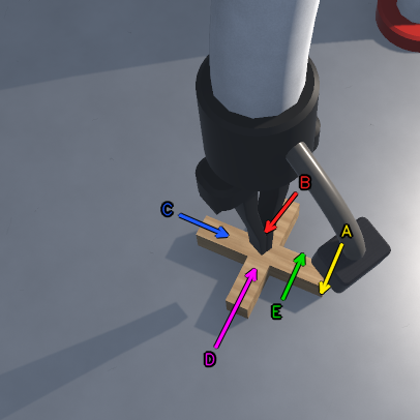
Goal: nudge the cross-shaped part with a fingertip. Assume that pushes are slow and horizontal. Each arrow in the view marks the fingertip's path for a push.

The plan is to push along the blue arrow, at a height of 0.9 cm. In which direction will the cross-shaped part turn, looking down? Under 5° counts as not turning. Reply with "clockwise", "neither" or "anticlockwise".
neither
